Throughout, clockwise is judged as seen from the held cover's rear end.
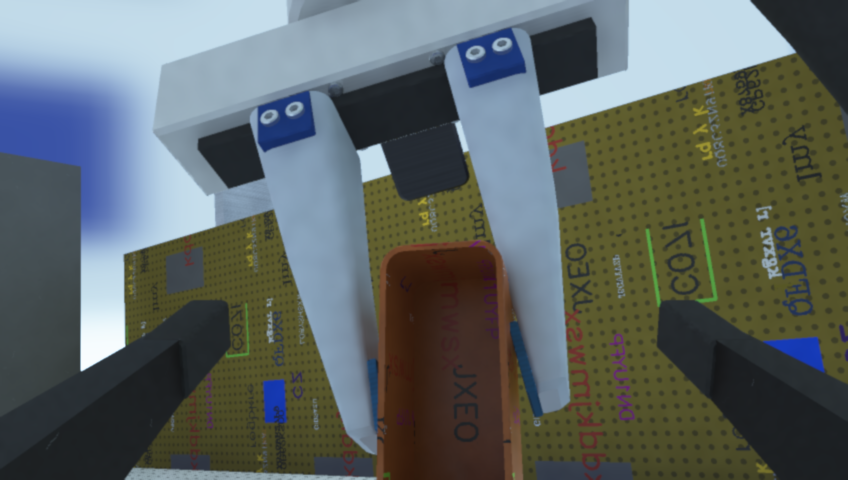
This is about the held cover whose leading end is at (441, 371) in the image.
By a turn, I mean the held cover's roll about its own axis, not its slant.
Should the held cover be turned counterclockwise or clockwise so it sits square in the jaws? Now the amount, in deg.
13° clockwise
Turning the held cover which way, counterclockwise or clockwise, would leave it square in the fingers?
Clockwise
